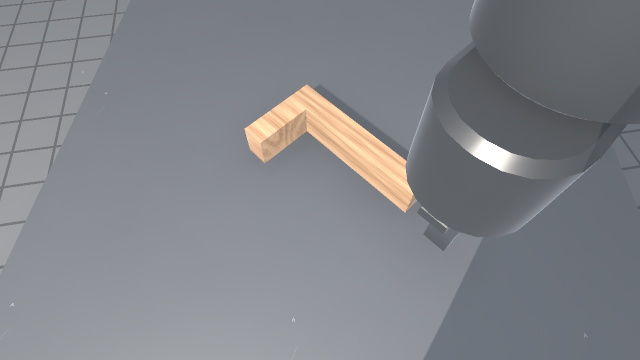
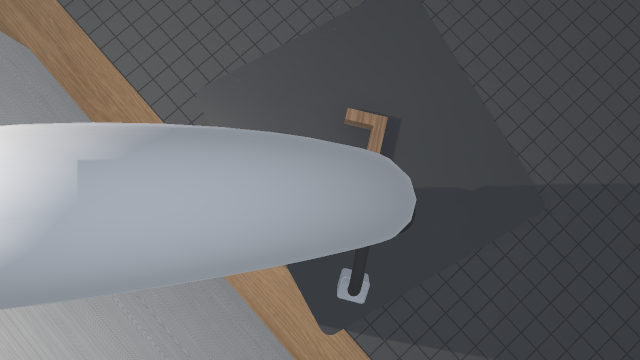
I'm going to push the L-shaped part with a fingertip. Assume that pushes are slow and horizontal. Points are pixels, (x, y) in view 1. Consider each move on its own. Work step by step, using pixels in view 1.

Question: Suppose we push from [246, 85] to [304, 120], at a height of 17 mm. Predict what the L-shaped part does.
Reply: Center of mass: [332, 141]
The line of the push goes through the center of mass.
That leaves almost no lever to turn it.
Answer: It slides along with almost no turn.

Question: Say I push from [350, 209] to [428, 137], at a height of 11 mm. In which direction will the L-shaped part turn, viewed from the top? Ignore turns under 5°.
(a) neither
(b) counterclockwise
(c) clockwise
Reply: Center of mass: [332, 141]
Looking along the push, its line passes 45 mm right of the center of mass.
Pushing on the right turns it counterclockwise.
Answer: b

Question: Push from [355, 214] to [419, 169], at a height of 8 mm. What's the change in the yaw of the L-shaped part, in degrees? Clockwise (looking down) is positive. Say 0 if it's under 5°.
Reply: Center of mass: [332, 141]
Looking along the push, its line passes 53 mm right of the center of mass.
Pushing on the right turns it counterclockwise.
Answer: -29

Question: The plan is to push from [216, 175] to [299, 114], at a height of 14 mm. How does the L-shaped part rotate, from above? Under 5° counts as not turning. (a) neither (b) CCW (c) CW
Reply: Center of mass: [332, 141]
Looking along the push, its line passes 33 mm left of the center of mass.
Pushing on the left turns it clockwise.
Answer: c

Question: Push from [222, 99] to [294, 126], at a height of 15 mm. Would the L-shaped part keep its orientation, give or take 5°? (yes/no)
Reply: Center of mass: [332, 141]
Looking along the push, its line passes 1 mm right of the center of mass.
That leaves almost no lever to turn it.
Answer: yes

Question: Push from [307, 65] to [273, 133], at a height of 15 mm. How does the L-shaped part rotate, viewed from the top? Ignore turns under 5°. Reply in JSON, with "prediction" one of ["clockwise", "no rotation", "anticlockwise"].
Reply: Center of mass: [332, 141]
Looking along the push, its line passes 42 mm right of the center of mass.
Pushing on the right turns it counterclockwise.
Answer: {"prediction": "anticlockwise"}
